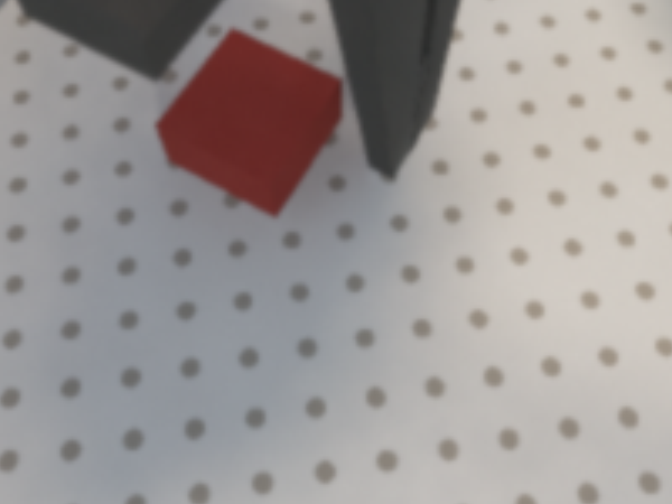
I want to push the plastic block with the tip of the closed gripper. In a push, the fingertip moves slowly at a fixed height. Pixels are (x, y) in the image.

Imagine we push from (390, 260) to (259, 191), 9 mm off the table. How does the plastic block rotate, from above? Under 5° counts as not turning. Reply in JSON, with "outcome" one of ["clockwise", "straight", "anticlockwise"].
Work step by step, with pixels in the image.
In the image, it goes mostly left.
The center of mass is at (253, 120).
The push's line passes below the center of mass.
Pushing left, below the center of mass, turns it clockwise.
Answer: {"outcome": "clockwise"}
